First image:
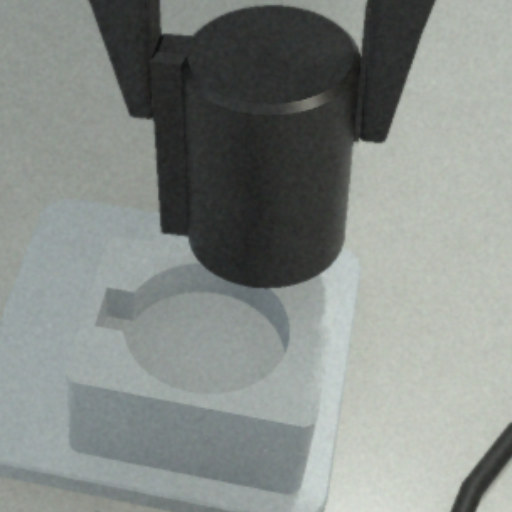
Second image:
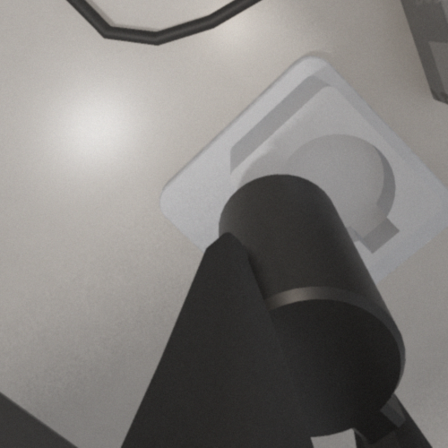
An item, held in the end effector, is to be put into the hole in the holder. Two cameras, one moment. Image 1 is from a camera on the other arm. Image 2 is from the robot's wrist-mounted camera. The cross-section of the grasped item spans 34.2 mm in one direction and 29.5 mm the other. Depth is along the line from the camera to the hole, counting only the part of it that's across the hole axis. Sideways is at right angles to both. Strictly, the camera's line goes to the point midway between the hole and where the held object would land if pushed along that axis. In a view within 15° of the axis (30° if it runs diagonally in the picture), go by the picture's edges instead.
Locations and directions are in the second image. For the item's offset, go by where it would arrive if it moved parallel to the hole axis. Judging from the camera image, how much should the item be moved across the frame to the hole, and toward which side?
17 mm toward the right
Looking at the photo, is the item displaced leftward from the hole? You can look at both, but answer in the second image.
Yes
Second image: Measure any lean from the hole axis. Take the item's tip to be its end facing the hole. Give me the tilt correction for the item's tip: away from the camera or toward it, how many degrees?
Away from the camera, 6°
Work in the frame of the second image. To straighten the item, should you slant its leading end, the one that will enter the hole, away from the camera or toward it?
away
